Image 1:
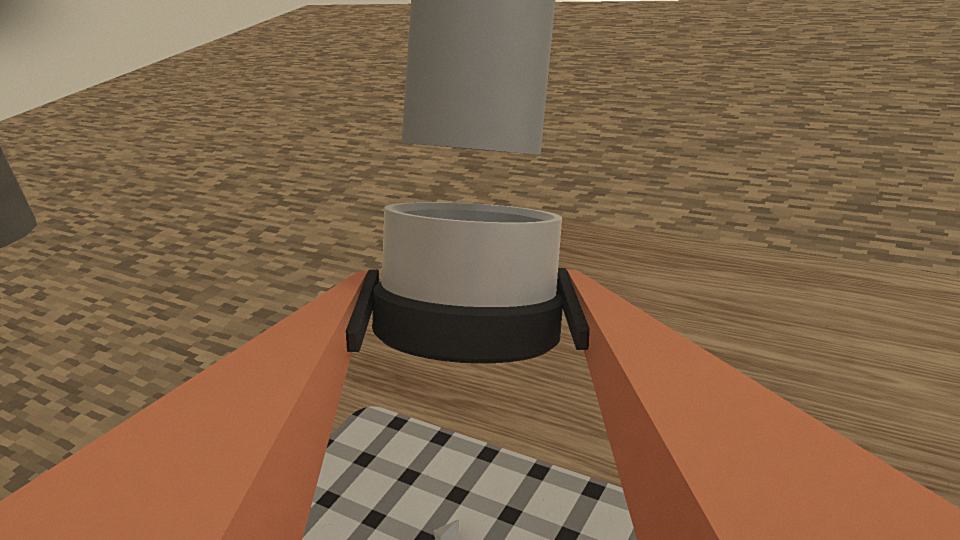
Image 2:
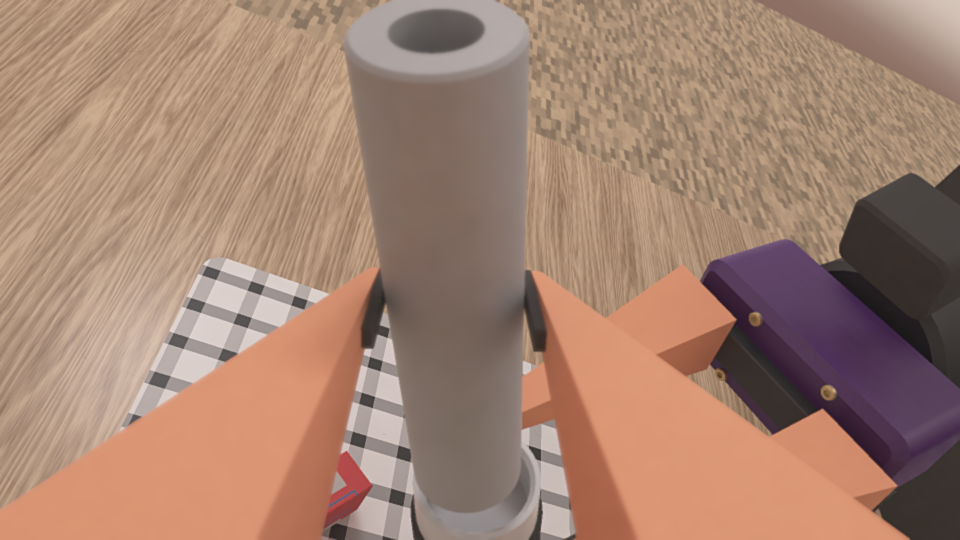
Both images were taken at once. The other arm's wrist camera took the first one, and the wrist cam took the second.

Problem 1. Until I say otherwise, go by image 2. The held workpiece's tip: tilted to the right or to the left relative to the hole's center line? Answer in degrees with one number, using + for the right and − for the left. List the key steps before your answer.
Tip at [467, 463]
50 mm back along its center line: [457, 329]
If it were straight, that would be at [466, 331]
The difference has a component of 8.6 px to the left
At about 4.93 px/mm, that's 8.6 / 4.93 = 1.7 mm
Its rear end leans asin(1.7 / 50) = 2° that way, so its tip points to the right
Answer: 2

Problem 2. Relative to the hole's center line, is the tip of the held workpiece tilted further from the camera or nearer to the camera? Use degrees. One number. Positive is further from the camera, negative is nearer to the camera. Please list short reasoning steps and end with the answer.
If it were straight, the held workpiece would be seen about 31° from end-on
It's seen about 32° from end-on
Its rear end leans 32 - 31 = 1° further from the camera, so its tip points nearer to the camera
Answer: -1

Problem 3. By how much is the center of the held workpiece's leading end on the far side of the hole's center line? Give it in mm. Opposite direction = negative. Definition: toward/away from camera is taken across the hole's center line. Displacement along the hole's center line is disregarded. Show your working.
Image 2: tip at [467, 463], hole at [476, 478]
Image 1: tip at [471, 148], hole at [473, 211]
Let g be the gap along the axis, d the offset away from image 2's camera, and s the offset to the right in image 2
s ≈ -2.5 mm
In image 2 it looks 3.6 mm out along the axis: 0.5 g + 0.87 d + 0.01 s = 3.6
In image 1 it looks 12.0 mm out along the axis: 0.99 g - 0.05 d - 0.09 s = 12.0
Solving: g = 11.8 mm, d = -2.6 mm
Answer: -2.6

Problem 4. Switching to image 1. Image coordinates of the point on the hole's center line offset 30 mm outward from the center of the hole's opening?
[483, 48]

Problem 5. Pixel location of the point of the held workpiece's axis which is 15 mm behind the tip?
[477, 68]

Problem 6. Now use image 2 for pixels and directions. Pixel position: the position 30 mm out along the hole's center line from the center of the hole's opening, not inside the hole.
[477, 412]

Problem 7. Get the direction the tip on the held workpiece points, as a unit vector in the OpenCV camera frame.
[0.03, 0.72, 0.69]

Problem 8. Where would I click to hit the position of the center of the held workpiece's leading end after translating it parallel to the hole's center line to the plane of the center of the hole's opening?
[467, 487]

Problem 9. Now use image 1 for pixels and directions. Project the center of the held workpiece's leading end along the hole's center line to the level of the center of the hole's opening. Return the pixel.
[467, 209]

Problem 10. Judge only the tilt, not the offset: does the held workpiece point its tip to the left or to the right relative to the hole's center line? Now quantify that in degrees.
1° left

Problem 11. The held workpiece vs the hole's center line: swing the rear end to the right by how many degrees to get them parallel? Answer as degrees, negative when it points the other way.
-1
